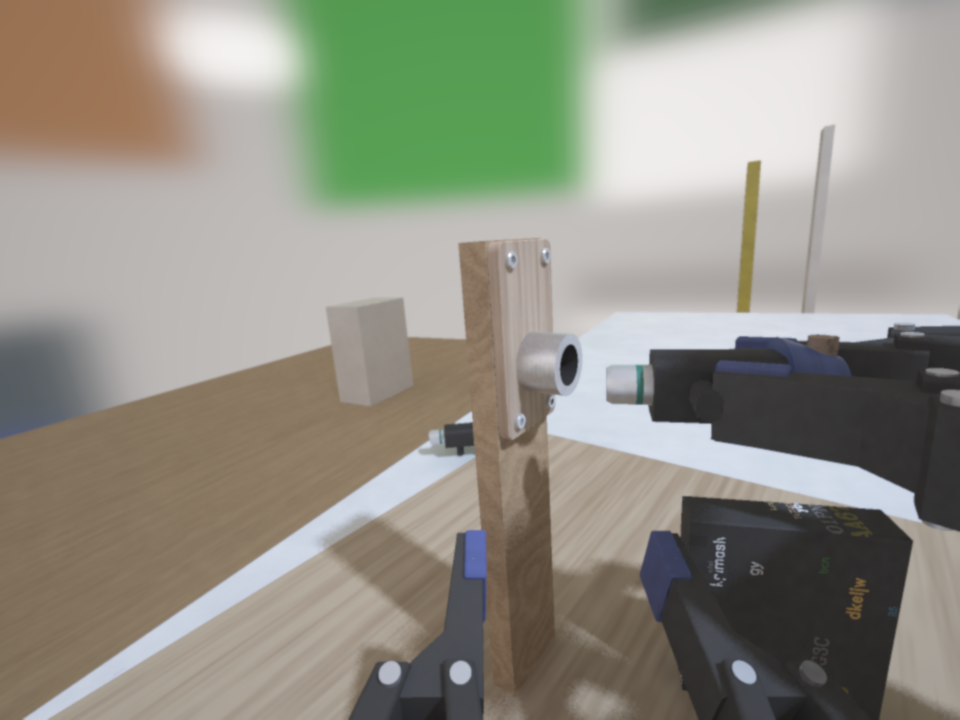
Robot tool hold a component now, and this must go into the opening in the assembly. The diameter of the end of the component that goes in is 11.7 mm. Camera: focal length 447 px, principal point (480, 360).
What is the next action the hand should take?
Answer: Swing the component's back end 6° down in the image and 21° closer to the camera, pivoting on its leading end. Move the component 4.5 mm up in the image and 1.4 mm farther from the camera. Then guide it straight in.
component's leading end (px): (606, 384)
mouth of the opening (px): (569, 365)
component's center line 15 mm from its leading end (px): (660, 385)
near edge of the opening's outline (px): (560, 363)
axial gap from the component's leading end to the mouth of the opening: 13.1 mm
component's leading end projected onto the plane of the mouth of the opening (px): (565, 379)
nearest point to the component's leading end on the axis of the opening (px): (609, 369)
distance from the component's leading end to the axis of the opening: 4.7 mm
